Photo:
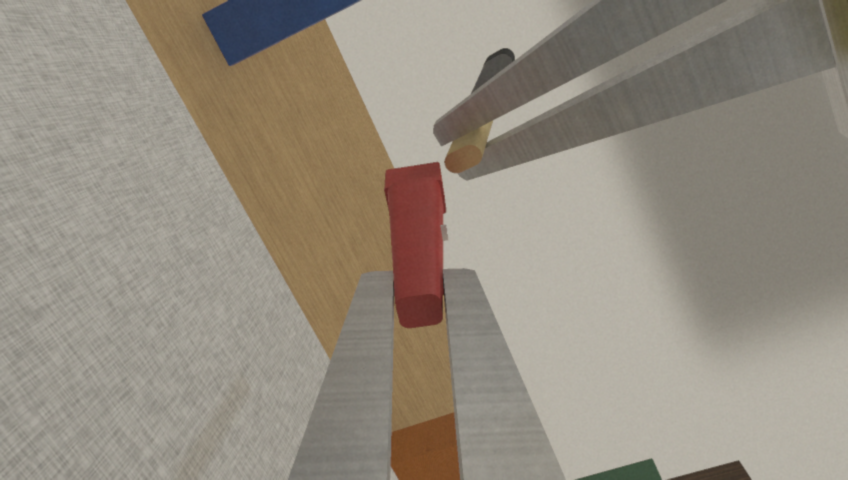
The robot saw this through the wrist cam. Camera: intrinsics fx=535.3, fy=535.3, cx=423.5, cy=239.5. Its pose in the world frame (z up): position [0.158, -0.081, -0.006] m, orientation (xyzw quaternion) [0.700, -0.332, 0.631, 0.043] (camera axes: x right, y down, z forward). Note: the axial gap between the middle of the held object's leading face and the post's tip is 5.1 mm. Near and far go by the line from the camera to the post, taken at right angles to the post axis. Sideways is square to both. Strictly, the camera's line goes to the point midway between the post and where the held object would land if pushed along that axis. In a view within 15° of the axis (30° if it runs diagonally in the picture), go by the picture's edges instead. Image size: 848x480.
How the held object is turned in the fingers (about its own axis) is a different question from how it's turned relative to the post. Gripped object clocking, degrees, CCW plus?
+8°

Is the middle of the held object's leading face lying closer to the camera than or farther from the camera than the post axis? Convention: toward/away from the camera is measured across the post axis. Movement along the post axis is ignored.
Farther

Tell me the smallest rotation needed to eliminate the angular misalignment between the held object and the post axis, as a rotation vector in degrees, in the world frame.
[1, -12, -6]

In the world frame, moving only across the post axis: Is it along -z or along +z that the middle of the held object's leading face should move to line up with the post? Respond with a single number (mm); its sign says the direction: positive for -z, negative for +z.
-16

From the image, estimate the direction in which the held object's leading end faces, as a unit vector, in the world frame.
[1.00, 0.05, 0.01]

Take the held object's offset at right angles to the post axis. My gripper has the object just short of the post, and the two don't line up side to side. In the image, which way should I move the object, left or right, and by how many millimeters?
Right, 11 mm

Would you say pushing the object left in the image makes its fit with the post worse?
Yes

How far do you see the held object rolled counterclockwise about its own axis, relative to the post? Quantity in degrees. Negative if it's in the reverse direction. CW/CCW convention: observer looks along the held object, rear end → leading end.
-23

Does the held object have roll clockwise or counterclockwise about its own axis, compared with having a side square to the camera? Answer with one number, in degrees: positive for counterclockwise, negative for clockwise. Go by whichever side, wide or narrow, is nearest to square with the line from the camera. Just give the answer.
8

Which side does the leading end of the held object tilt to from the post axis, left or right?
Left

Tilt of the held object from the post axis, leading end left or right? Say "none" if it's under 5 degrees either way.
Left

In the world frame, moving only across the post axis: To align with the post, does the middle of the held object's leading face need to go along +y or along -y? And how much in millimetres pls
0 mm
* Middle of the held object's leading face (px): (415, 181)
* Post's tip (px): (462, 159)
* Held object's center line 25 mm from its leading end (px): (416, 222)
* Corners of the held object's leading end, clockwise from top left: (384, 169), (439, 160), (444, 193), (391, 201)
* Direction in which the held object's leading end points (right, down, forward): [-0.03, -0.56, 0.83]
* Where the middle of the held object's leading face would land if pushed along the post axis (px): (418, 174)
